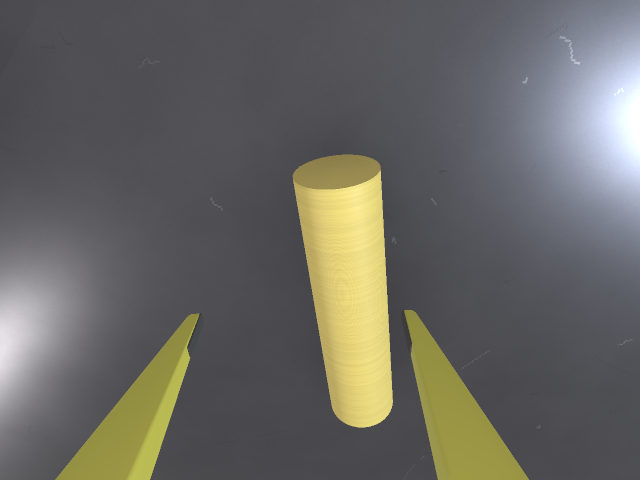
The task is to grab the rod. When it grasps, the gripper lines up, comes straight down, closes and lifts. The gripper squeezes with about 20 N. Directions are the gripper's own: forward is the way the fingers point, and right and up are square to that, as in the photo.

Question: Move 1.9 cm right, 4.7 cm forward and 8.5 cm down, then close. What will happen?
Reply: It's held firmly, and lifts cleanly.

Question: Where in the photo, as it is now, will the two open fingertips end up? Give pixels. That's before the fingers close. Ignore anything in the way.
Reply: (287, 377) and (412, 375)

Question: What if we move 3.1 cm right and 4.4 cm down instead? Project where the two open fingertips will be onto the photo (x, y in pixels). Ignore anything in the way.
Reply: (300, 401) and (472, 399)

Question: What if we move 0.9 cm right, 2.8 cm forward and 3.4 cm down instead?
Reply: (251, 333) and (405, 331)

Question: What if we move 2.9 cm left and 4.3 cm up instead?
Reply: (77, 206) and (310, 201)

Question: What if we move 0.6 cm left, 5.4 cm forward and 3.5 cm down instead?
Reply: (229, 296) and (365, 294)

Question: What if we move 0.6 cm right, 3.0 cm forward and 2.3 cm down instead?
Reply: (242, 309) and (399, 306)

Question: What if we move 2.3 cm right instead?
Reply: (270, 316) and (470, 313)

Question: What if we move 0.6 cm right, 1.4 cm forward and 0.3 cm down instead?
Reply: (230, 299) and (411, 295)
